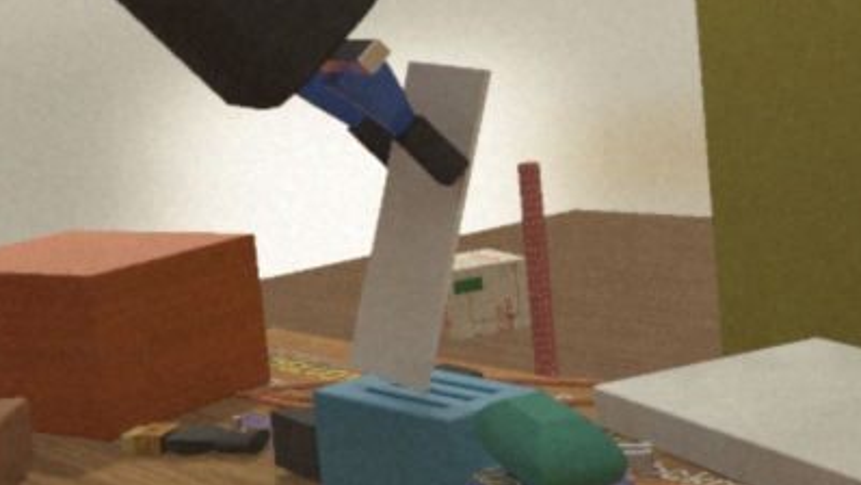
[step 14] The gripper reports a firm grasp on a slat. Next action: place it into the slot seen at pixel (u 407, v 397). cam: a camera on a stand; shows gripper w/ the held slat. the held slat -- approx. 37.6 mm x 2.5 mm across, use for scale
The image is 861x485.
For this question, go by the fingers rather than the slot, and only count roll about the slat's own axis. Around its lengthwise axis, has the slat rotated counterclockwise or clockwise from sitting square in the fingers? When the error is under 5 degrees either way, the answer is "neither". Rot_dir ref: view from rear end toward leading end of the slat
counterclockwise
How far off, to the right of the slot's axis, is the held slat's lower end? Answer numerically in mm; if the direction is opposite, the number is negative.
-5.7
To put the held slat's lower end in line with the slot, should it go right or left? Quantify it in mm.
right, 5.7 mm
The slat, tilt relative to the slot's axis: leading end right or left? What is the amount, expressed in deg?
left, 17 degrees
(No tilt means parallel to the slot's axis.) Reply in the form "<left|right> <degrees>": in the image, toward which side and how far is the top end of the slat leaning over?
right 17
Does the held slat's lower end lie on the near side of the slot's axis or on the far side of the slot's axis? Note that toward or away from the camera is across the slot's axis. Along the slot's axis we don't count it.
far side
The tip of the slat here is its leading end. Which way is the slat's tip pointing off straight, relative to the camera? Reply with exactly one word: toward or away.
toward
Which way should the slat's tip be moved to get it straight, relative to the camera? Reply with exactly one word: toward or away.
away
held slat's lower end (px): (386, 379)
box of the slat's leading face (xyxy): [347, 365, 428, 394]
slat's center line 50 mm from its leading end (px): (418, 220)
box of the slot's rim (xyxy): [364, 388, 452, 407]
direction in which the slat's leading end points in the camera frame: [-0.19, 0.98, 0.00]
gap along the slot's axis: 3.2 mm
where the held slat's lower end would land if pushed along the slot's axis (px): (387, 389)
